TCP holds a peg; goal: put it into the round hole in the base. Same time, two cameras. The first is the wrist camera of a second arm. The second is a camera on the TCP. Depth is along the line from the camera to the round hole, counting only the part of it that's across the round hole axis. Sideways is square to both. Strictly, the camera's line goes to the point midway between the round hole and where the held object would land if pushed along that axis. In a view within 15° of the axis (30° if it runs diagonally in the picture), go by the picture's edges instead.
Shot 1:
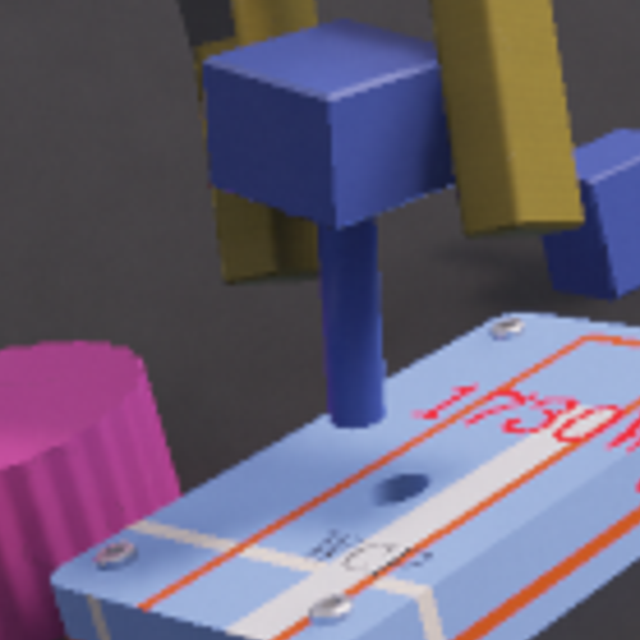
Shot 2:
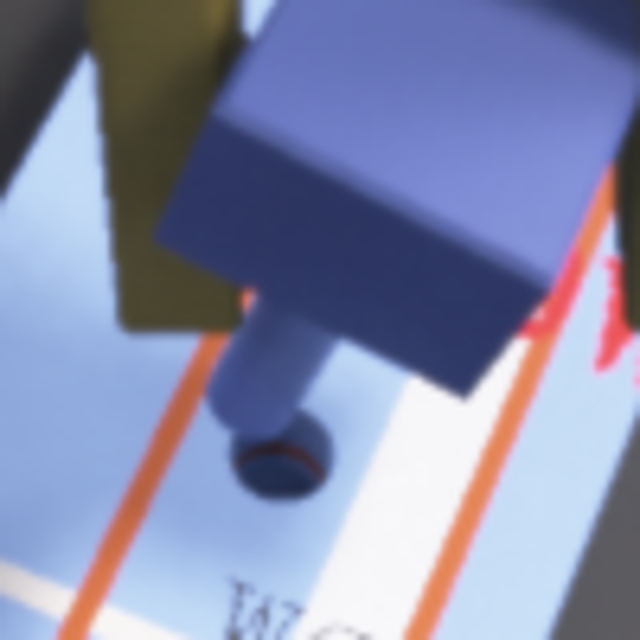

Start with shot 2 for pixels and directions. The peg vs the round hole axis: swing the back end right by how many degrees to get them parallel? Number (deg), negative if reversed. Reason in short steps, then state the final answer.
Bottom at (251, 396)
30 mm back along its center line: (401, 145)
If it were straight, that would be at (282, 136)
The difference has a component of 119.3 px right
At about 20.56 px/mm, that's 119.3 / 20.56 = 5.8 mm
Its back end leans asin(5.8 / 30) = 11° that way, so its bottom points left
Answer: -11
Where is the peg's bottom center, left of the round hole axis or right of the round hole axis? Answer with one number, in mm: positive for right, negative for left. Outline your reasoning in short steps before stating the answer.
Bottom at (251, 396), round hole at (281, 453)
Gap along the axis ≈ 8.3 mm
Pushed straight in, it lands at (244, 452)
Its miss has a component of 37.2 px left
Scale that way ≈ 16.11 px/mm
Offset = 37.2 / 16.11 = 2.3 mm
Answer: -2.3
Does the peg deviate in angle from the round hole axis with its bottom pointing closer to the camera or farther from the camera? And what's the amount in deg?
2 degrees closer
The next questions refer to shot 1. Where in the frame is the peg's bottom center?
(357, 416)
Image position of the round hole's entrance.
(397, 489)
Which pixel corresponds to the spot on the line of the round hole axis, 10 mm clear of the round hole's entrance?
(374, 400)
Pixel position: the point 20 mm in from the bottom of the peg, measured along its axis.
(347, 232)
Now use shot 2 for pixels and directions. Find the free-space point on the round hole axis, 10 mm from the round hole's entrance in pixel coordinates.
(292, 385)
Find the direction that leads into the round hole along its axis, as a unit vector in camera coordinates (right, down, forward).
[-0.23, 0.42, 0.88]
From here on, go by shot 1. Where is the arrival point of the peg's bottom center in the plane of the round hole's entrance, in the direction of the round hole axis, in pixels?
(376, 490)
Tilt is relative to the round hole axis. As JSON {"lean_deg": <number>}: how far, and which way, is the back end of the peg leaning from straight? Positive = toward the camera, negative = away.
{"lean_deg": 6}
